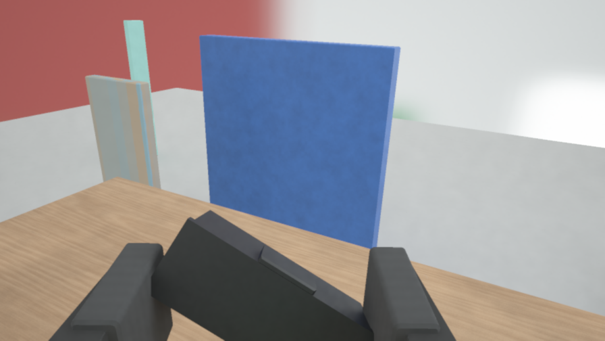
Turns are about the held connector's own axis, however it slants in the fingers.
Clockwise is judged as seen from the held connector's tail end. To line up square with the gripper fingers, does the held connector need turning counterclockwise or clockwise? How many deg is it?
Counterclockwise, 31°

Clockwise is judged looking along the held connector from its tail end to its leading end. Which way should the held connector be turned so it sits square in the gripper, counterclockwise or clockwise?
Counterclockwise

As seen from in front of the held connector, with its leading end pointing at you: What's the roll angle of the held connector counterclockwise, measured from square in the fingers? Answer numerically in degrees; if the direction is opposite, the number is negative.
31

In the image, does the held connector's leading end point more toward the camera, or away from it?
Away

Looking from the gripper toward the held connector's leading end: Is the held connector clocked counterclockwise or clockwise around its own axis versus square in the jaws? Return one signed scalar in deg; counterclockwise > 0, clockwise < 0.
-31
